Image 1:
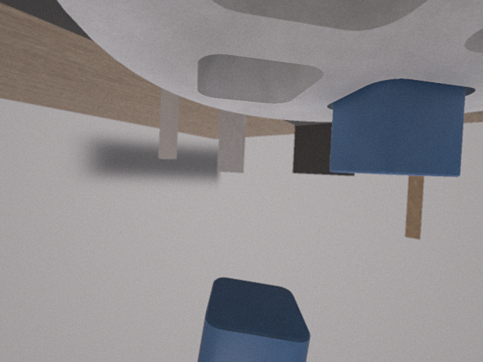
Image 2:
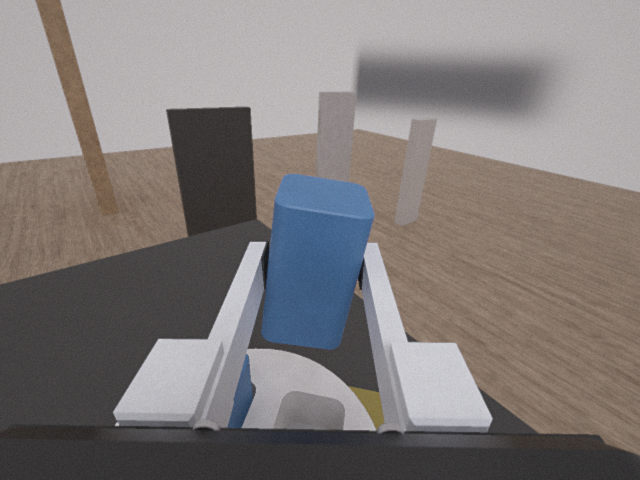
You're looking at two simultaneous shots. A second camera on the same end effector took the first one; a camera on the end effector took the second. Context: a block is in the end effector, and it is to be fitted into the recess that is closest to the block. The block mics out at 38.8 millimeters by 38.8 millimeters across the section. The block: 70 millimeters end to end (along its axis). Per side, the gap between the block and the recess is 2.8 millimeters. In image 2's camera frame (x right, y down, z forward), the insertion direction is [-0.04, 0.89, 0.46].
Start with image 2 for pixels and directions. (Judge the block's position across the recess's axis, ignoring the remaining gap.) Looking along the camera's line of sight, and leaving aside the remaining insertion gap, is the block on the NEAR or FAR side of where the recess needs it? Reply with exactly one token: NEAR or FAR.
FAR

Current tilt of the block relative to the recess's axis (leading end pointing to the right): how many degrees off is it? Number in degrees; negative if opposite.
-7

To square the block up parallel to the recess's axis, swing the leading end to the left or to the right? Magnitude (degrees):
7° right

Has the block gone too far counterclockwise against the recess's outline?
Yes
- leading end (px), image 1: [255, 302]
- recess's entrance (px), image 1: [253, 85]
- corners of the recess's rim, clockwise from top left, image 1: [197, 50], [334, 68], [285, 105], [197, 96]
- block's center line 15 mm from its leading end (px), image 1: [249, 337]
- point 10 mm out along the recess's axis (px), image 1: [251, 109]
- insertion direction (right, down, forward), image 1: [0.05, -1.00, -0.02]
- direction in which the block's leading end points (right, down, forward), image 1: [0.16, -0.99, -0.01]
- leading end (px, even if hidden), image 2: [302, 317]
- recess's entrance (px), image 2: [308, 425]
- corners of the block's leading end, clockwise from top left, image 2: [272, 289], [336, 298], [339, 350], [260, 340]
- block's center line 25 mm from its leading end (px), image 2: [309, 279]
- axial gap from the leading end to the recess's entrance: 89.8 mm
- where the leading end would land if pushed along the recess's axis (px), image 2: [300, 421]
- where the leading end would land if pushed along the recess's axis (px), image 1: [266, 87]
